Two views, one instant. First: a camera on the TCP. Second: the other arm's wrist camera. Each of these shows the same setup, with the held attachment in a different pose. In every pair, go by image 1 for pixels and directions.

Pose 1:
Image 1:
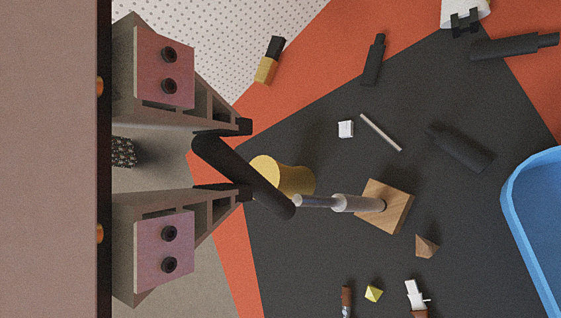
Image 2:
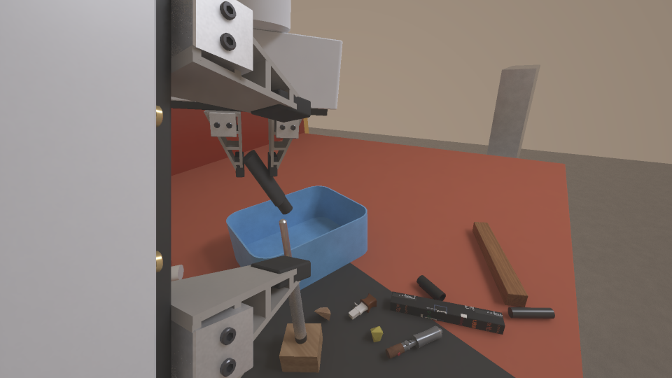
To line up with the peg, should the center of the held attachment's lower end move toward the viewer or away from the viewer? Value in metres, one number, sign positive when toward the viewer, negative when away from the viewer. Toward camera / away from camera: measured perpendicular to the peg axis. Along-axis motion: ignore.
-0.0001
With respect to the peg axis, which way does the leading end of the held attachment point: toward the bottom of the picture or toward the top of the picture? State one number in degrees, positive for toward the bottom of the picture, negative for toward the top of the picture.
23.3
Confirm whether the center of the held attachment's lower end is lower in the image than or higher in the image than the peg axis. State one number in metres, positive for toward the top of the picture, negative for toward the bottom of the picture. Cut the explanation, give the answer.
-0.0059

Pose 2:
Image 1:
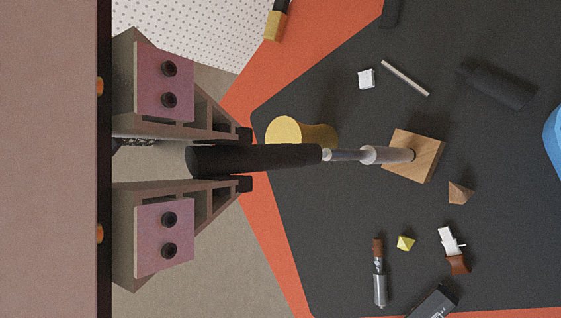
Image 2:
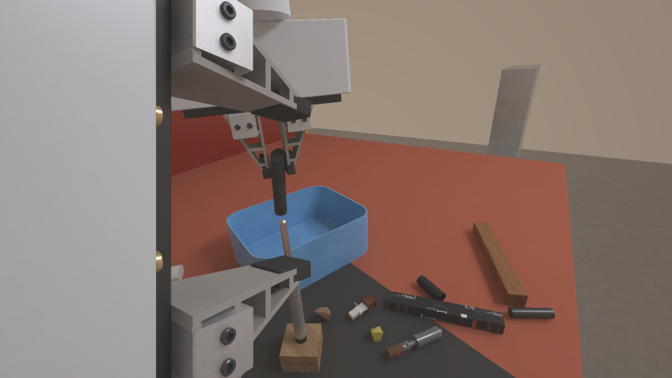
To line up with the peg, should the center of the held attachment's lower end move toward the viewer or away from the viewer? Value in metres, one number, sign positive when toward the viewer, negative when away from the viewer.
0.0001
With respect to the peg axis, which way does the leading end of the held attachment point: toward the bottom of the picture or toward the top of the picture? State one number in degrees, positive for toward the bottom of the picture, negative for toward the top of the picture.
-3.1
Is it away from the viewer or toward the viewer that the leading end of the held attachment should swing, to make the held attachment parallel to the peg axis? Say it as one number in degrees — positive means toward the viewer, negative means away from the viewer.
-17.5
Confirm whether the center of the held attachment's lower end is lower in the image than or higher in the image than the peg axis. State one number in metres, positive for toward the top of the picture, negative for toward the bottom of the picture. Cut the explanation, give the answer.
0.0002

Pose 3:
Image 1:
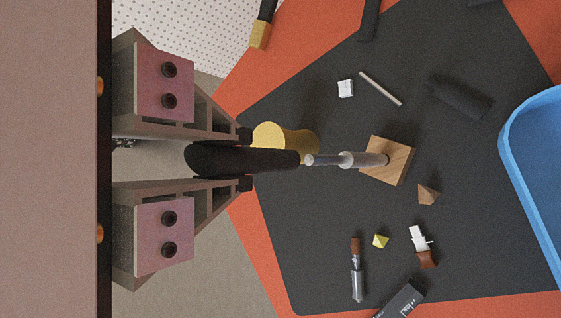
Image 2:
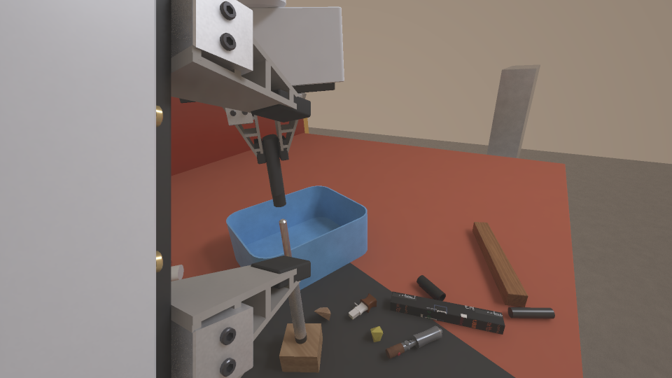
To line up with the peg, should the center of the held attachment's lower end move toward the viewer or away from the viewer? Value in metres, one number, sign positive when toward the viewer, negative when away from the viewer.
0.0000
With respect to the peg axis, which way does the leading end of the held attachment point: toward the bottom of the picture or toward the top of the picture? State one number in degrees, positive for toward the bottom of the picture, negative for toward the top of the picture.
0.0
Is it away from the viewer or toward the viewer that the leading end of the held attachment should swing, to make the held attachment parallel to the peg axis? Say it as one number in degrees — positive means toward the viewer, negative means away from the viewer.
0.0
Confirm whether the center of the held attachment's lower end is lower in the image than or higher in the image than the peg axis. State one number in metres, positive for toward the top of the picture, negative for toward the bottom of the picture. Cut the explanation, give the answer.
0.0000
